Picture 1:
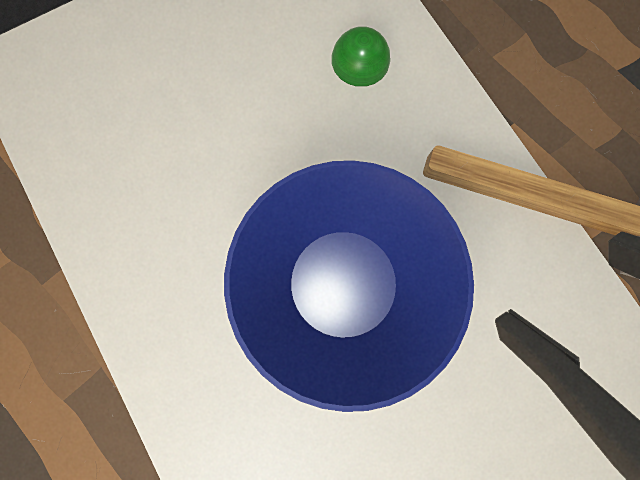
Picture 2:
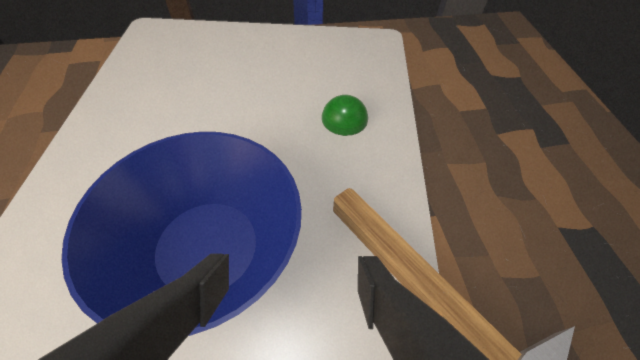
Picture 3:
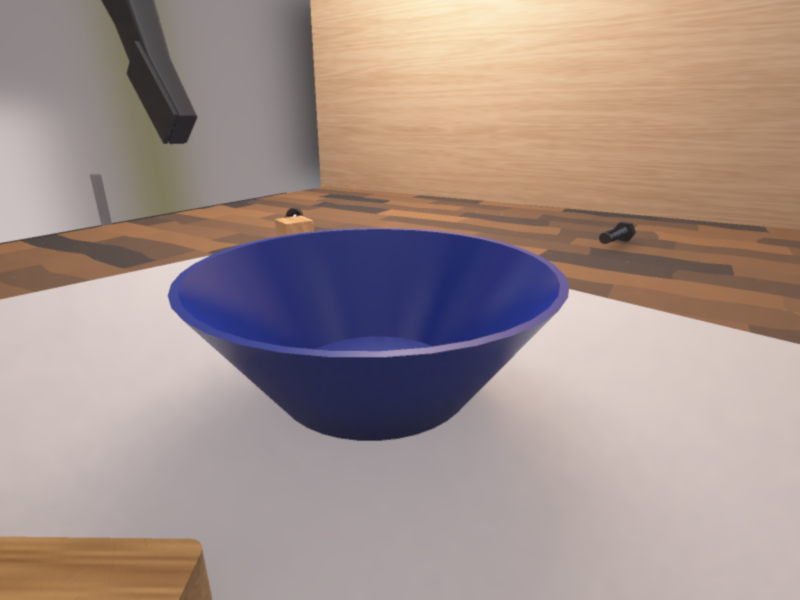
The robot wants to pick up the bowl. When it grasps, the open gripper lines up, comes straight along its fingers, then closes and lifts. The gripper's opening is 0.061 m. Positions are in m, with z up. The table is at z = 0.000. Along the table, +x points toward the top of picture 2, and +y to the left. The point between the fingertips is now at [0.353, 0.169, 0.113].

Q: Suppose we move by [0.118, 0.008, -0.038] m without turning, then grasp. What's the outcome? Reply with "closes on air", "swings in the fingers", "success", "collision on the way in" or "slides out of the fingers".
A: closes on air

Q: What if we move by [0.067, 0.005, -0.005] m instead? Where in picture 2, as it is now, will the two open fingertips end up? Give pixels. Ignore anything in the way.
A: [239, 165] and [341, 167]

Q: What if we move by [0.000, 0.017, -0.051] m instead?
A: [217, 301] and [319, 302]
